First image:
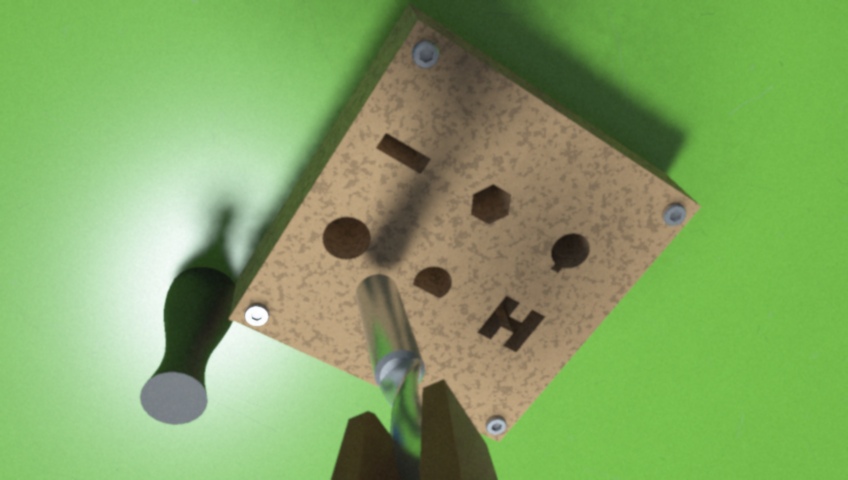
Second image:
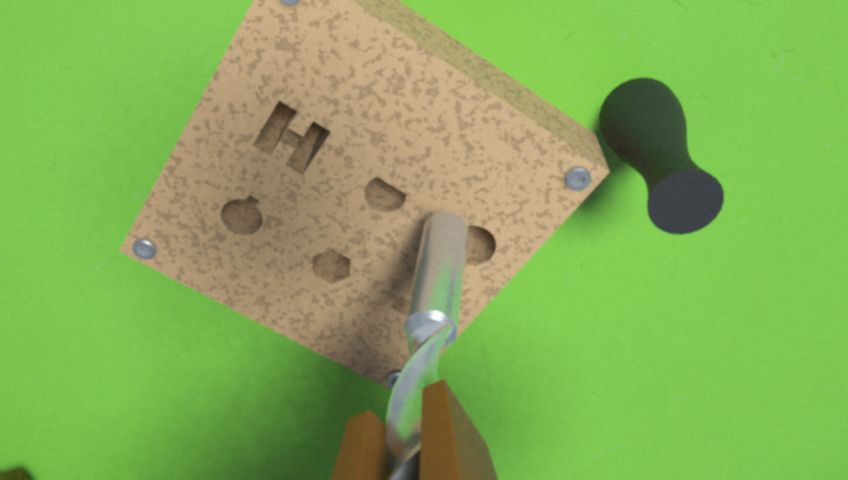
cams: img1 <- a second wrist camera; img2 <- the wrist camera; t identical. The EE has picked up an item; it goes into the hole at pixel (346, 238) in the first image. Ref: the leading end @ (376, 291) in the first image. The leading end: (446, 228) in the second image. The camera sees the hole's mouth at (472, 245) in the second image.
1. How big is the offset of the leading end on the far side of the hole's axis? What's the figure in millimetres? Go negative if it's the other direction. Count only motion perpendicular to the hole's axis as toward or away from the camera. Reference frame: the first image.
11.0
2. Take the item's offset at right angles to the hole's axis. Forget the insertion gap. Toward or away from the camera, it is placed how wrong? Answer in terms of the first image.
Too far away from the camera
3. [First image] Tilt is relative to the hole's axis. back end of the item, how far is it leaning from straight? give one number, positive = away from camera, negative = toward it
-2.9°
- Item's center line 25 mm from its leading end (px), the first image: (391, 343)
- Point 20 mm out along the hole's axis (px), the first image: (348, 277)
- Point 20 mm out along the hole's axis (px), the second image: (474, 292)
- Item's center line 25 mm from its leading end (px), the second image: (436, 295)
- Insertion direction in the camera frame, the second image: [0.04, -0.53, 0.85]
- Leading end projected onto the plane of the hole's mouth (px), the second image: (446, 209)
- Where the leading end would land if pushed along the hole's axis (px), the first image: (374, 273)
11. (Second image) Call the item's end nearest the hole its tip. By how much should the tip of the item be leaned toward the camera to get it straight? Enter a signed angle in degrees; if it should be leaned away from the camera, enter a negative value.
-2.9°
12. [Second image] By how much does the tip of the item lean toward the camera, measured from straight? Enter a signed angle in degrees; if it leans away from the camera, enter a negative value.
2.9°
